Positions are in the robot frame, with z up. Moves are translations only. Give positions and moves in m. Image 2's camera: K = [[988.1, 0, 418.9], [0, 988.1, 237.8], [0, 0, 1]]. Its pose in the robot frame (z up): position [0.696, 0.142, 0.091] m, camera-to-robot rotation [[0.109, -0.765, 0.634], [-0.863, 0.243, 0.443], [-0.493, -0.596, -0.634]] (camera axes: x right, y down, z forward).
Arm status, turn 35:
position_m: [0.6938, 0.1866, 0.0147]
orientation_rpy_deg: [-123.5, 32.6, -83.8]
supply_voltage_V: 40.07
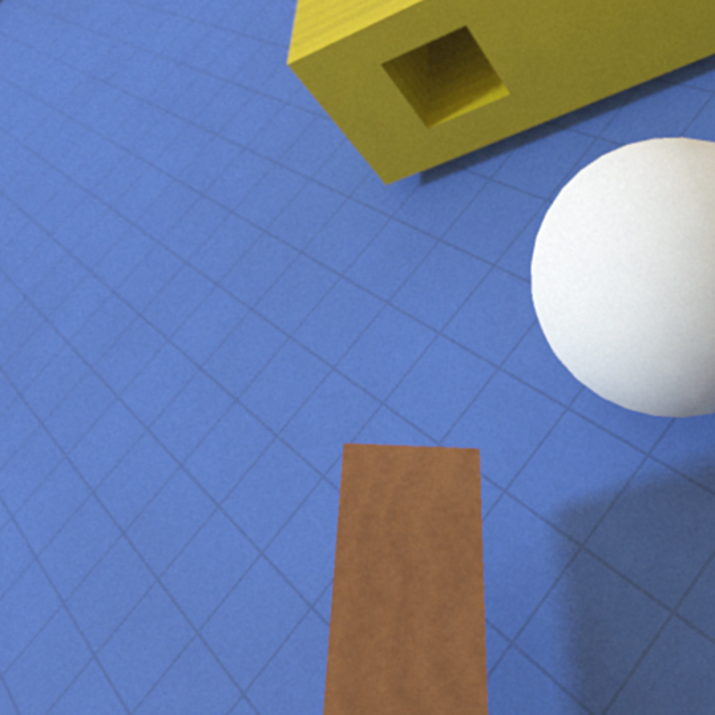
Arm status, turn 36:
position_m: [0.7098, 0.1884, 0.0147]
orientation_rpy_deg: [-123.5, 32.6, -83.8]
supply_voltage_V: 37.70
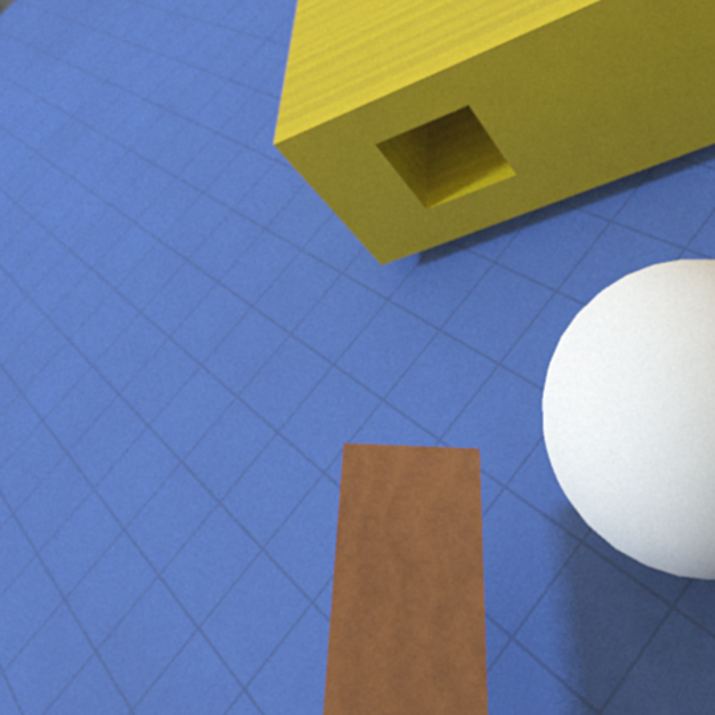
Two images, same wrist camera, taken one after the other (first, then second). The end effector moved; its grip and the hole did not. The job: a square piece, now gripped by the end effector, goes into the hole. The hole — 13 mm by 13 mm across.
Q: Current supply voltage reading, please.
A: 37.70 V
